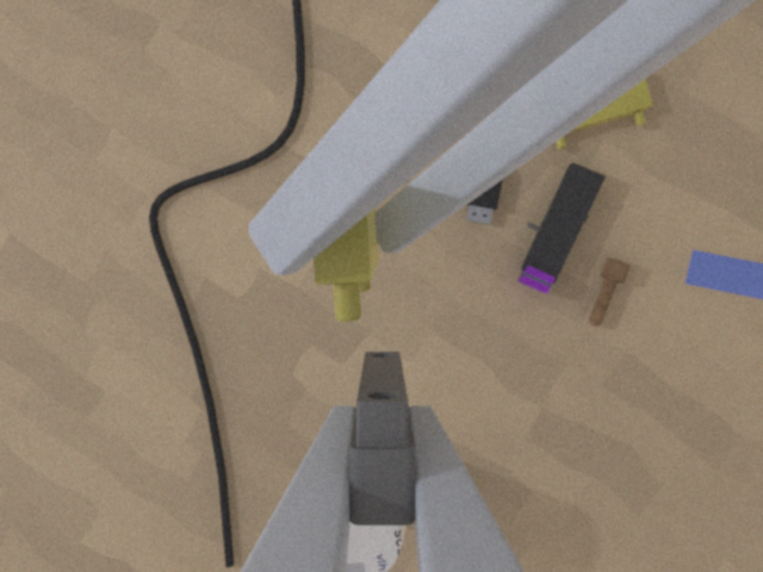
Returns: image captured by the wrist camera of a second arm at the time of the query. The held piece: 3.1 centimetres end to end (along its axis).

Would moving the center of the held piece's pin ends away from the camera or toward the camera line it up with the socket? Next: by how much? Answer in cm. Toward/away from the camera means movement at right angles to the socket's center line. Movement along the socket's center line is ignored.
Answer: Away, 0.2 cm
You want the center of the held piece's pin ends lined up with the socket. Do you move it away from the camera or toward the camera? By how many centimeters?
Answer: Away, 0.2 cm
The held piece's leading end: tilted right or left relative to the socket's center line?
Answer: Right
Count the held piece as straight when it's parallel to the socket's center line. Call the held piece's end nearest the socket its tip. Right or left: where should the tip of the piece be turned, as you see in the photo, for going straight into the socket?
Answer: left
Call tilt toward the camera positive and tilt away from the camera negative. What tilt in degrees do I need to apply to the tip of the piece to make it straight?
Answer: +3°
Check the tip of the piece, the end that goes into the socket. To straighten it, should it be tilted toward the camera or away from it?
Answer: Toward the camera
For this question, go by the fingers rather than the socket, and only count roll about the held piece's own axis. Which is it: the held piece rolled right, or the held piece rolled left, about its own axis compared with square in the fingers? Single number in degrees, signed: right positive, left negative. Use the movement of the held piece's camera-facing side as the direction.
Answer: +23
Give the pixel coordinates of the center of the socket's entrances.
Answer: [382, 371]
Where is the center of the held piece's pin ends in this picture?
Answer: [356, 303]
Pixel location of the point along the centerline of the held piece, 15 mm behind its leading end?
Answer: [352, 239]
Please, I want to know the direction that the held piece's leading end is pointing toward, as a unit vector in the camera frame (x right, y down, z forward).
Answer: [0.06, 0.99, 0.11]
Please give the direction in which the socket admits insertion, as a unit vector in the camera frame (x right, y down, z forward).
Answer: [0.00, 1.00, 0.05]
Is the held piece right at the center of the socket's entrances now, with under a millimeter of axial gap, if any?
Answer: No
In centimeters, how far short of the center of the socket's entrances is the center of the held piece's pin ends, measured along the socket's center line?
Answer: 1.7 cm
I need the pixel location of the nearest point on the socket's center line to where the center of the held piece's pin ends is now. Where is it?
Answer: [382, 302]
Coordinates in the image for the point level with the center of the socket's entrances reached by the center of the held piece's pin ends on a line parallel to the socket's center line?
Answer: [356, 373]
